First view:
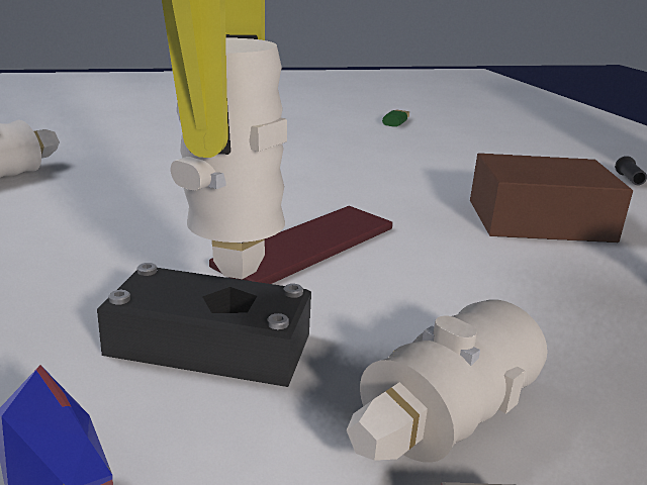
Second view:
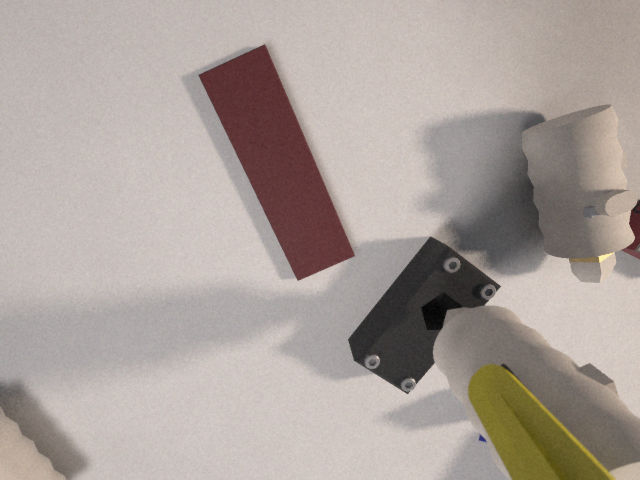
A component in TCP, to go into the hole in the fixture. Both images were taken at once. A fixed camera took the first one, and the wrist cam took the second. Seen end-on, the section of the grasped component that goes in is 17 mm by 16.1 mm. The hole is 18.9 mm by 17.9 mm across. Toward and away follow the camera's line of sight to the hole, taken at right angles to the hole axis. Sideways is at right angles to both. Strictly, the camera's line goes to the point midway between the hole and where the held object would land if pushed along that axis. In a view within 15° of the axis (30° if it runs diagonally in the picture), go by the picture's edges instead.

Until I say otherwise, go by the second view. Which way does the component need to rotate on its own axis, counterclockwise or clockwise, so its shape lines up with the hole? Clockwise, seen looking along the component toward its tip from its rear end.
Counterclockwise
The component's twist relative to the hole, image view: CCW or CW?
CW
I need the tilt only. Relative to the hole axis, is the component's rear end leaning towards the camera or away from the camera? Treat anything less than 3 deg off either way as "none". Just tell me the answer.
none
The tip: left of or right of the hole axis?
Right
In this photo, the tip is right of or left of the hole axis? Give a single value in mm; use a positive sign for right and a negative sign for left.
2.7
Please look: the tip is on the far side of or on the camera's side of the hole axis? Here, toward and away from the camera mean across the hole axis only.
Camera's side
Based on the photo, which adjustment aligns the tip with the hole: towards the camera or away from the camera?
Away
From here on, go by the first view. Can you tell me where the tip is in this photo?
(239, 271)
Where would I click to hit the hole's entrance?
(229, 300)
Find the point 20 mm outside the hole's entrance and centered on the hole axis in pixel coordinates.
(229, 248)
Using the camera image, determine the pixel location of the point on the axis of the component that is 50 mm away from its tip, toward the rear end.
(230, 124)
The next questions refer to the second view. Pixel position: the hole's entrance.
(441, 313)
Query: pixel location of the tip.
(456, 318)
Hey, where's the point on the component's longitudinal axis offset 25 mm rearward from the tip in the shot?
(489, 357)
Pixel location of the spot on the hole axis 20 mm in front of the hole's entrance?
(463, 336)
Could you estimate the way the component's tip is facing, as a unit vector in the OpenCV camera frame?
[-0.04, -0.28, 0.96]
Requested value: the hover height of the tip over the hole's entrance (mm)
11.2 mm
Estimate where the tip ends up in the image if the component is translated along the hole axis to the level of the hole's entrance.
(443, 306)
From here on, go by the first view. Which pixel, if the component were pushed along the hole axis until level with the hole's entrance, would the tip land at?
(238, 300)
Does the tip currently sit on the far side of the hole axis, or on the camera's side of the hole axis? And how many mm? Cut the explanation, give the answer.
Far side, 0.1 mm
